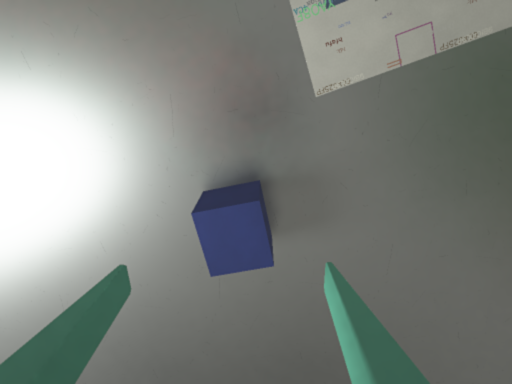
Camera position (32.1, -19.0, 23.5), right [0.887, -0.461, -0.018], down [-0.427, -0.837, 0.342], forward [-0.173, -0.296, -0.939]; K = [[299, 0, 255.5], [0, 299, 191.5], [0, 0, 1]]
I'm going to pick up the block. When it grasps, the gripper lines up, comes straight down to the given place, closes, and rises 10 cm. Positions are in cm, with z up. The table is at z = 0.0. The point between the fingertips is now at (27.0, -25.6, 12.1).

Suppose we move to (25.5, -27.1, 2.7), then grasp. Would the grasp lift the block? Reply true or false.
true

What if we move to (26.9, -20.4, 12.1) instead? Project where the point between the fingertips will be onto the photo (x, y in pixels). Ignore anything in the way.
(159, 178)

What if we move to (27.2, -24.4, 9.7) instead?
(223, 228)

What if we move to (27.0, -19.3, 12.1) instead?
(146, 154)

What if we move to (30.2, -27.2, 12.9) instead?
(308, 287)

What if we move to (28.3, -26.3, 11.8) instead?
(259, 273)

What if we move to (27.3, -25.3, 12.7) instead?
(226, 276)

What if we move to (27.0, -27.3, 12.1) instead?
(243, 302)

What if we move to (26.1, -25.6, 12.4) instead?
(208, 287)
